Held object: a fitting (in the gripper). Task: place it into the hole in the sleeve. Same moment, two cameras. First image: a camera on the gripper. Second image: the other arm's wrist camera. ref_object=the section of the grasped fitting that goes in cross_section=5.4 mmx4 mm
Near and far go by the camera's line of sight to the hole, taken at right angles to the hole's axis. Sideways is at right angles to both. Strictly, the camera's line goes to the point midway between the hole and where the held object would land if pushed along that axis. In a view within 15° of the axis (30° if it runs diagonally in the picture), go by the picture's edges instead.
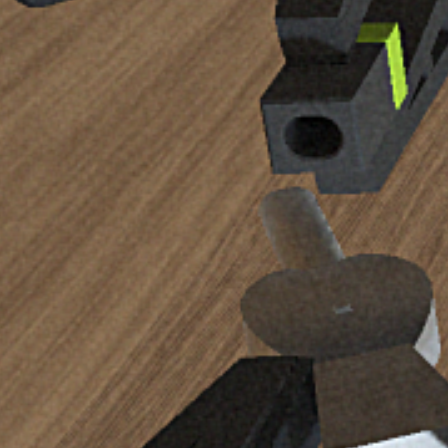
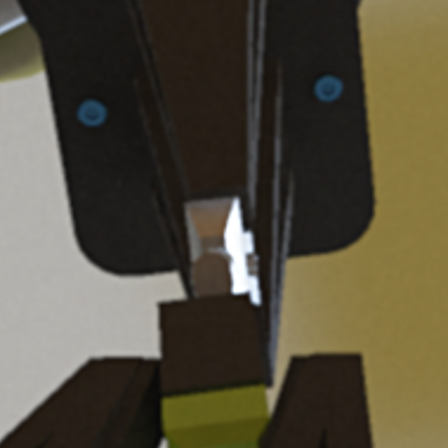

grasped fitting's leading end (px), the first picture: [287, 207]
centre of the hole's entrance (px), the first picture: [311, 137]
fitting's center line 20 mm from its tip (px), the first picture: [329, 298]
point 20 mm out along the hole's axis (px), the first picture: [260, 221]
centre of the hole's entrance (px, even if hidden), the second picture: [210, 341]
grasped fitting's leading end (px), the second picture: [213, 278]
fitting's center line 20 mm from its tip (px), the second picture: [218, 270]
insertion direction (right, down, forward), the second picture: [0.23, 0.45, -0.86]
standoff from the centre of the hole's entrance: 15 mm
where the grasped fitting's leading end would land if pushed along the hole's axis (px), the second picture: [221, 351]
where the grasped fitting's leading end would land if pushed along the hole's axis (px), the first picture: [324, 145]
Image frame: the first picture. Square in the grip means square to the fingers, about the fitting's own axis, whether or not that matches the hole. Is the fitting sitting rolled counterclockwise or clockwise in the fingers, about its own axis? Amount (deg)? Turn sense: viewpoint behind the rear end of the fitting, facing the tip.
0°
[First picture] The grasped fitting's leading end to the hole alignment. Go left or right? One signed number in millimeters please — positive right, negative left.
-1
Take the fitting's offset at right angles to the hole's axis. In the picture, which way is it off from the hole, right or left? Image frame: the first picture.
right
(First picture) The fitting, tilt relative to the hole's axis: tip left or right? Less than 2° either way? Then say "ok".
left
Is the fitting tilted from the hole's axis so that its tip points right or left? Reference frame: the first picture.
left
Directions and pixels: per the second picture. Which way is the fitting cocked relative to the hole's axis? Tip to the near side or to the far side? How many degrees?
23° to the near side
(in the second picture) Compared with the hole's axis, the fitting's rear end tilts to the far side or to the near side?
far side
